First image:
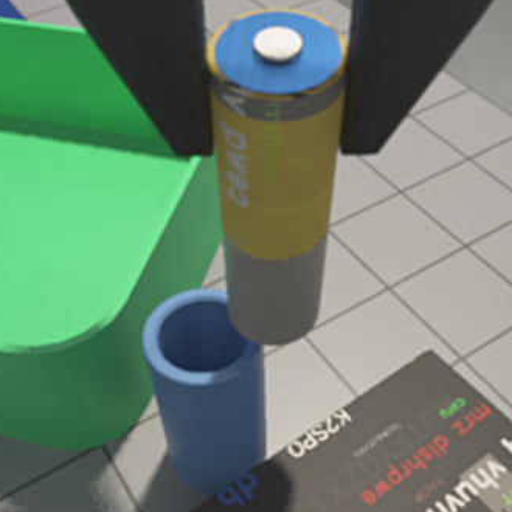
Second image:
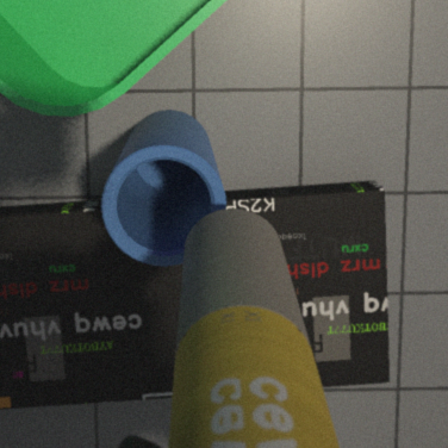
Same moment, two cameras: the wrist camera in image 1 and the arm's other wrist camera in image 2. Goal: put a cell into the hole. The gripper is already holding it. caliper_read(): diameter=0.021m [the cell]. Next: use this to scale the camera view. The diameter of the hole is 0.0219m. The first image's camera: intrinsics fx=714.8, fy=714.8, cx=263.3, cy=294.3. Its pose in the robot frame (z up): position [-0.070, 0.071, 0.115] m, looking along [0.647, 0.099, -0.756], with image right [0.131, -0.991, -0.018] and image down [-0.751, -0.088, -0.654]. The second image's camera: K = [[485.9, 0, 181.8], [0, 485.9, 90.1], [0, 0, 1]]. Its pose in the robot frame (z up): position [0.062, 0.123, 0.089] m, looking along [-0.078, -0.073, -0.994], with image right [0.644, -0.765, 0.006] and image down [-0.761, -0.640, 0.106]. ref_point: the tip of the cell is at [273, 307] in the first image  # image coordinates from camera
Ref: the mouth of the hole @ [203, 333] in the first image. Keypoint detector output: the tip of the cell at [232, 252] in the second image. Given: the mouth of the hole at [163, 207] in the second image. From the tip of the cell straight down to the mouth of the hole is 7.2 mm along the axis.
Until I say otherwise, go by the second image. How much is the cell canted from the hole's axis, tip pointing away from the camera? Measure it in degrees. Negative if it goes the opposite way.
-6
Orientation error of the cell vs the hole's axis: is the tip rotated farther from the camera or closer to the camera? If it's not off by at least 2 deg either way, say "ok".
Closer
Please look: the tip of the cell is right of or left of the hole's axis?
Right
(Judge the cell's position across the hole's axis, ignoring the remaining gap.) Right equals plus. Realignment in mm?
-14.3 mm
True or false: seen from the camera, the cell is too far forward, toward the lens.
False
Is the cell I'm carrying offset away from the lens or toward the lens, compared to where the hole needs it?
It's offset away from the lens.
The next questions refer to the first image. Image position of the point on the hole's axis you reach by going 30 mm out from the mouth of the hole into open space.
[190, 242]
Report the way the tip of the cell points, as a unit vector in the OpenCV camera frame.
[0.00, 0.56, 0.83]
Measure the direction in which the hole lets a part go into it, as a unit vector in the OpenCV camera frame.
[0.02, 0.65, 0.76]
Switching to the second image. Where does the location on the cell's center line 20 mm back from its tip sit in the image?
[238, 314]
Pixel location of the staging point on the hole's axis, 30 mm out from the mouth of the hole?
[158, 269]
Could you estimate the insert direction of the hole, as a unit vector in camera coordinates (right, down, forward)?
[-0.01, -0.11, 0.99]
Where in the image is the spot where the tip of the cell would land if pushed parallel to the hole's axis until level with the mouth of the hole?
[229, 238]
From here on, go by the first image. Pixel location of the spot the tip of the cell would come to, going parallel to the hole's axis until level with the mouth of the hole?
[274, 326]
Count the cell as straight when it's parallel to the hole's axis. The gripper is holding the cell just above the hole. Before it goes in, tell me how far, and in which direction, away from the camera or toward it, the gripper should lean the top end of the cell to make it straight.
7 degrees, away from the camera
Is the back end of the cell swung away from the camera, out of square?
No
